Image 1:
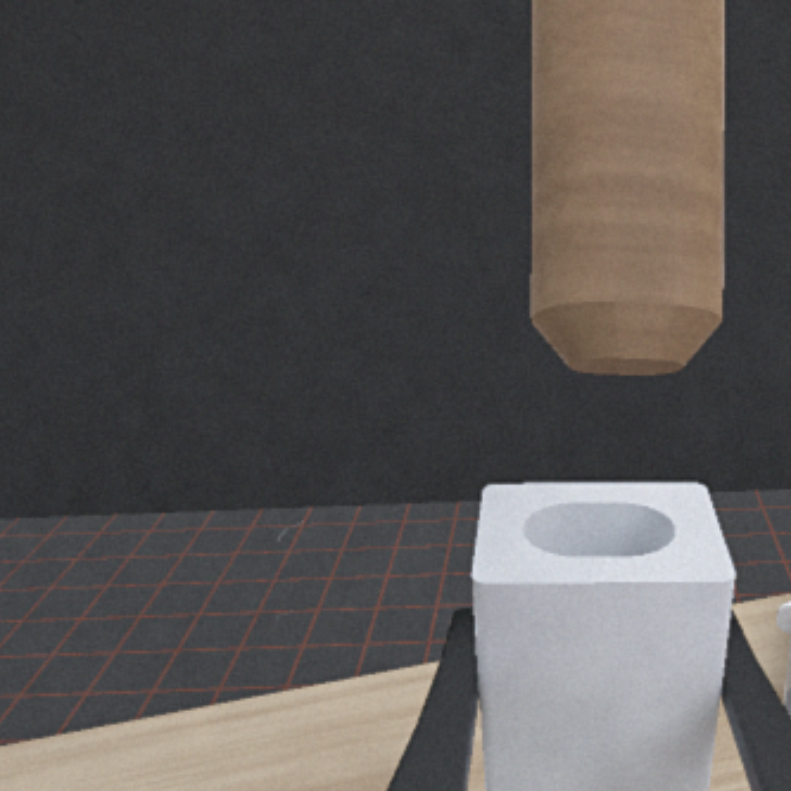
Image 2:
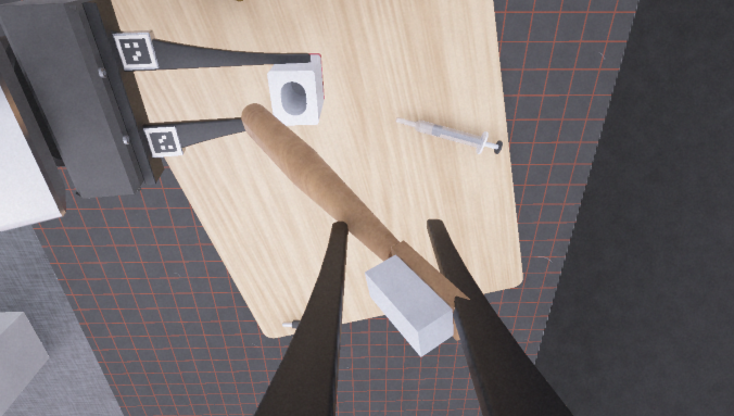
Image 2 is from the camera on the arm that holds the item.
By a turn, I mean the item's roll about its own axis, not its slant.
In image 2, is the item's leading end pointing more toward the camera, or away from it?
Away

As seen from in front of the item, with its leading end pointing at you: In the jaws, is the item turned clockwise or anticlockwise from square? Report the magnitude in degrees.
Clockwise, 9 deg

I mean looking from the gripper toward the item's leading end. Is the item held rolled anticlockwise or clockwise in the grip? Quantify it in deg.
Anticlockwise, 9 deg

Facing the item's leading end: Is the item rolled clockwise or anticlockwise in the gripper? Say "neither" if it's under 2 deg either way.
Clockwise

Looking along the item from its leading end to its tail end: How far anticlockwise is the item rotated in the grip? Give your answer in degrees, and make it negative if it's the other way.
-9
